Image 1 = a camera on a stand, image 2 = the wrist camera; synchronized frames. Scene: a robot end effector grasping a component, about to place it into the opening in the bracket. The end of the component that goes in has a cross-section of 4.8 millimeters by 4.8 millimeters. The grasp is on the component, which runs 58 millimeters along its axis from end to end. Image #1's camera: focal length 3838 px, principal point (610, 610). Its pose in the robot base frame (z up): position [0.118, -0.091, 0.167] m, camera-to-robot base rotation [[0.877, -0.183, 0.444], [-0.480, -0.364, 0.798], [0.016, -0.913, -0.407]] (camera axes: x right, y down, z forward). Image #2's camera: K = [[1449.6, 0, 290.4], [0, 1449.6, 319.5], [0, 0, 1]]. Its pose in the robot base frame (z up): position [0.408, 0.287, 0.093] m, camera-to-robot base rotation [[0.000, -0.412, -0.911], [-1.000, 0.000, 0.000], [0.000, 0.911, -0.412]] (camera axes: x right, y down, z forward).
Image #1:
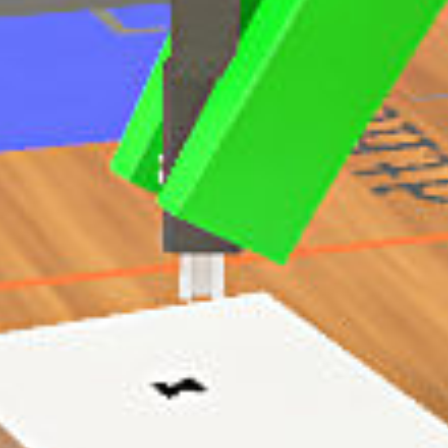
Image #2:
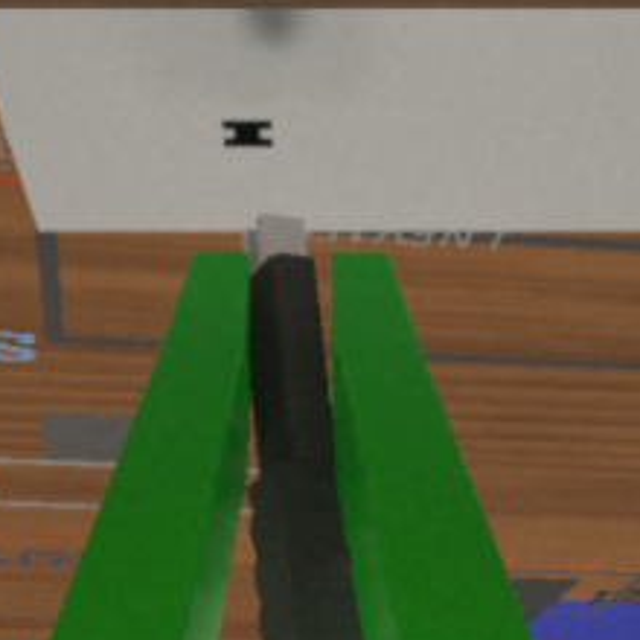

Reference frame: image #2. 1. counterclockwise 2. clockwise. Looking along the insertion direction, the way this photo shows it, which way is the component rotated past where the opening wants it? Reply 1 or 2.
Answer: 2
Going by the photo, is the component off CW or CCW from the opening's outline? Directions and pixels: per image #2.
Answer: It's off 25.1° CW.
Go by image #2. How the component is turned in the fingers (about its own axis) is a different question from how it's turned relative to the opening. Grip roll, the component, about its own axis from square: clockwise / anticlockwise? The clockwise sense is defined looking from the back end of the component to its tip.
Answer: Clockwise
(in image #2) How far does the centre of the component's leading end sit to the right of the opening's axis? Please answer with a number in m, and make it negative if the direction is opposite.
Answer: 0.003
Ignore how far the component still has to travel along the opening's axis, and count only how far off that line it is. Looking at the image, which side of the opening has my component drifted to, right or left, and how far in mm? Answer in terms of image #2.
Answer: Right, 3 mm
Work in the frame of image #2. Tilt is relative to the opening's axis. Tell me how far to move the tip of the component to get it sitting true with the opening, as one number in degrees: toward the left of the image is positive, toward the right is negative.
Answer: -5.5°
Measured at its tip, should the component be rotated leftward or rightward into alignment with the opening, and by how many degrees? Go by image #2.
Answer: Rightward, 5.5°
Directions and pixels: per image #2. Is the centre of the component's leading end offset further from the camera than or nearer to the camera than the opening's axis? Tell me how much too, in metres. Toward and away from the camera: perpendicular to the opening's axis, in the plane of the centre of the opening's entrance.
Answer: 0.002 m nearer
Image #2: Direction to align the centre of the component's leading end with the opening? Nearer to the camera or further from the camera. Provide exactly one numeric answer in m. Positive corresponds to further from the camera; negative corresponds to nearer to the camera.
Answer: 0.002
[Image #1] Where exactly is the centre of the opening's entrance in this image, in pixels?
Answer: (179, 387)
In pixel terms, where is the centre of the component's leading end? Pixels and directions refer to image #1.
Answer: (202, 290)
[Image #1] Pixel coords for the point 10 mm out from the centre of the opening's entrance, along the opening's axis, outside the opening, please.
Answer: (177, 304)
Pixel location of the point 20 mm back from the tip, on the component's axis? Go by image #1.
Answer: (204, 125)
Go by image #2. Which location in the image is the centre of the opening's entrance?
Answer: (247, 133)
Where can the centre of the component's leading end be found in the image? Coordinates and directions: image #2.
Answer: (272, 226)
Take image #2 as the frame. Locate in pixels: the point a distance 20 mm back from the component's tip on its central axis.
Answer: (291, 408)
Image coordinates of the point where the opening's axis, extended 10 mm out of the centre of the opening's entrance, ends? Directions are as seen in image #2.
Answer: (246, 216)
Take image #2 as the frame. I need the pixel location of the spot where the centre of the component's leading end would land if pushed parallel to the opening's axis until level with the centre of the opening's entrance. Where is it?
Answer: (272, 123)
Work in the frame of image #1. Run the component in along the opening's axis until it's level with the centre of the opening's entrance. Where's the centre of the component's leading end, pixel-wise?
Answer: (205, 392)
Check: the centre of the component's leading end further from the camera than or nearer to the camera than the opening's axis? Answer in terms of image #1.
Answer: Nearer
